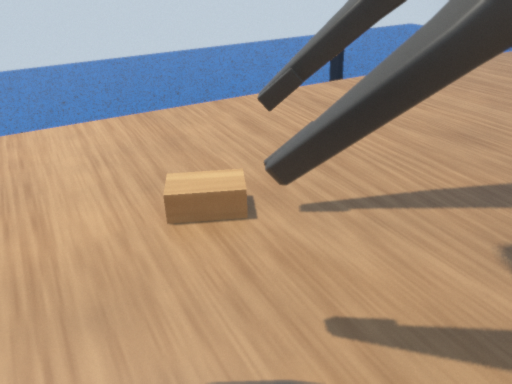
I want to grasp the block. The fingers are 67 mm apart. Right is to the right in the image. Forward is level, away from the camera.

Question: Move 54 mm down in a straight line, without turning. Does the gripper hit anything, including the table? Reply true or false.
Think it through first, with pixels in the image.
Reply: Path of the gripper's tip: (266, 132) to (269, 255)
Height above the table: 50 mm to -4 mm
After 48 mm, a finger hits the table at (270, 208).
Answer: true
